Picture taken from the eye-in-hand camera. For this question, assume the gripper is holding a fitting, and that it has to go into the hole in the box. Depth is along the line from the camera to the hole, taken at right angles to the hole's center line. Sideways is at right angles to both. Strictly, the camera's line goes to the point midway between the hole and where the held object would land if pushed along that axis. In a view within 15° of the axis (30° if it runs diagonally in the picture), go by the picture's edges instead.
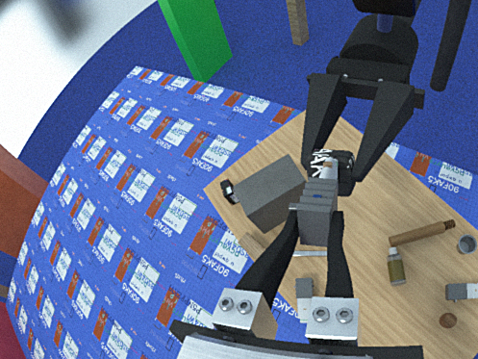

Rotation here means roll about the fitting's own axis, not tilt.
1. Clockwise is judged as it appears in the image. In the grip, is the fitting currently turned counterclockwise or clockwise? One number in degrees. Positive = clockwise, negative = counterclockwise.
5.6

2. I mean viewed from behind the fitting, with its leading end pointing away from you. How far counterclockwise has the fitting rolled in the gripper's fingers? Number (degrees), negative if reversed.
-5.6

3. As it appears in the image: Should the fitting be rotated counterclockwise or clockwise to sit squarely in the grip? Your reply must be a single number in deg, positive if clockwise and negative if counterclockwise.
-5.6
